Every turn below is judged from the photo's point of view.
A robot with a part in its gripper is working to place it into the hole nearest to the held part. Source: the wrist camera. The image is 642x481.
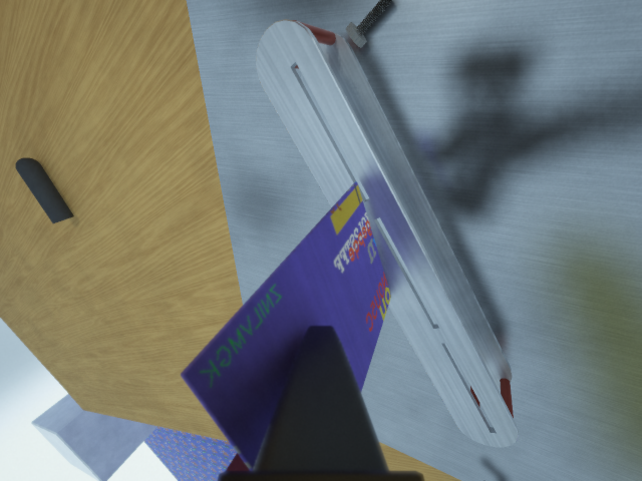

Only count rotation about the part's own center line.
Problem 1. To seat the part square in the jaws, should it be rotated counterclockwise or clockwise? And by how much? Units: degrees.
Clockwise, 19°
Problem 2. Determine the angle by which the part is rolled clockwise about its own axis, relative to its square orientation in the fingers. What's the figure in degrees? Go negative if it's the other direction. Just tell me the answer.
-19
